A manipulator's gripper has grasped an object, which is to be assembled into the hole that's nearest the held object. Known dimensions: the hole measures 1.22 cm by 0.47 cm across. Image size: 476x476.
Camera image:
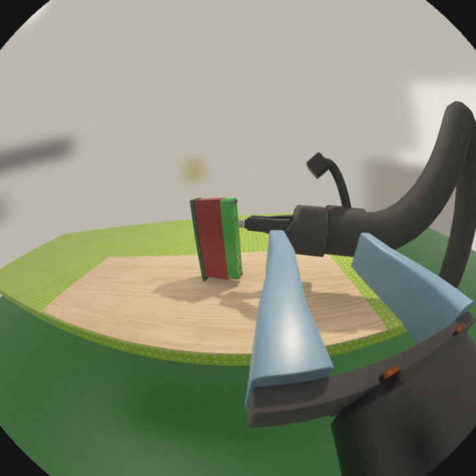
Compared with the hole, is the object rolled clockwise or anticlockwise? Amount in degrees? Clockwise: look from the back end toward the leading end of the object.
Can't tell exactly from this view: probably between 48° clockwise and 14° anticlockwise. A closer look or another angle would help.
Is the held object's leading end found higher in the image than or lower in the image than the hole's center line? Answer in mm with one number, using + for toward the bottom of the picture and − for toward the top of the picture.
2.7
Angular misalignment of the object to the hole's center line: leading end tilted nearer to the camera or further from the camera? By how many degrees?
Hard to tell from this view: somewhere between 11° nearer and 23° further. I'd look again from closer, or from another side.
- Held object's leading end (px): (238, 223)
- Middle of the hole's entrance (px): (235, 221)
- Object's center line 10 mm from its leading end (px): (244, 223)
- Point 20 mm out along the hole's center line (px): (247, 221)
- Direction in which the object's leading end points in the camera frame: [-0.92, -0.09, 0.37]
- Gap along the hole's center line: 4.1 mm
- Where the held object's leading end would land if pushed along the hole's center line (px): (235, 223)
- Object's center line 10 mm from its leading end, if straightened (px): (244, 223)
